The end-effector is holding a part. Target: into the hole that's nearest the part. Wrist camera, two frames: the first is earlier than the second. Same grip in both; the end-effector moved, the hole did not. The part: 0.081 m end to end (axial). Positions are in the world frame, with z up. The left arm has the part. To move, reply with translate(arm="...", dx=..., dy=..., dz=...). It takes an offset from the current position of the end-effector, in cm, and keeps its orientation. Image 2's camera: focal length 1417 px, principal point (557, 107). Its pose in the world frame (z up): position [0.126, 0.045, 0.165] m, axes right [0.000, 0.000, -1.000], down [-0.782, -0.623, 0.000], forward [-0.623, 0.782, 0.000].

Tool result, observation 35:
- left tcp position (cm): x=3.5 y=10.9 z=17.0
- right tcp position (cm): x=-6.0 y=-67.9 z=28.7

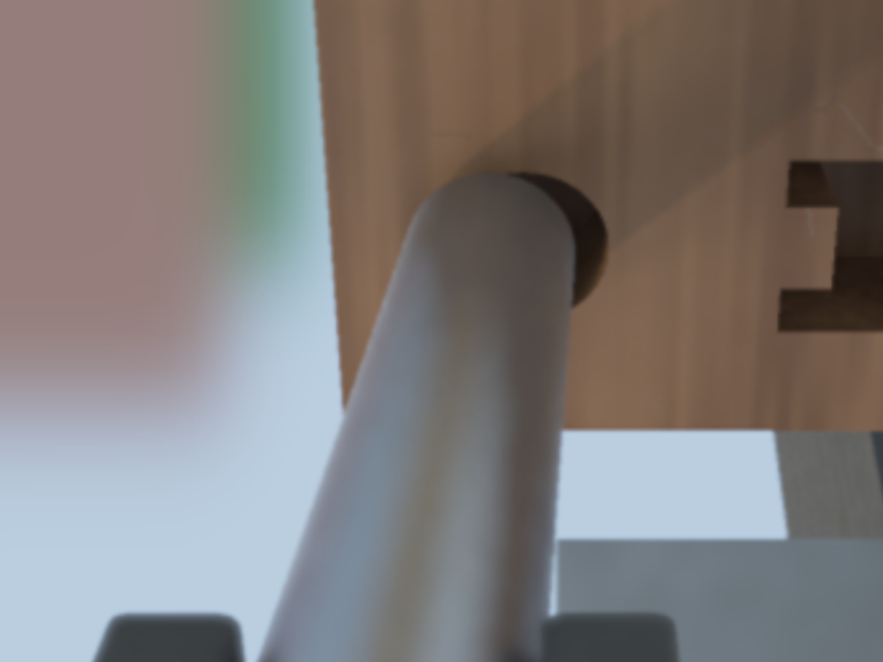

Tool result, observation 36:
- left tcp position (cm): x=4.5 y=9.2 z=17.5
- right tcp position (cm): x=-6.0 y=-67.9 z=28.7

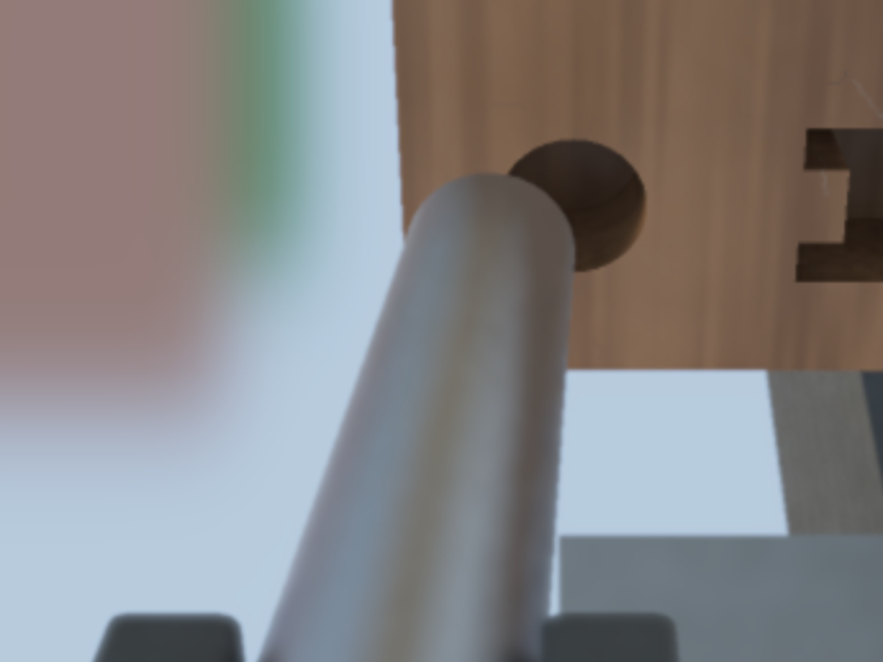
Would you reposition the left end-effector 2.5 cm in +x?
translate(arm="left", dx=2.5, dy=0.0, dz=0.0)
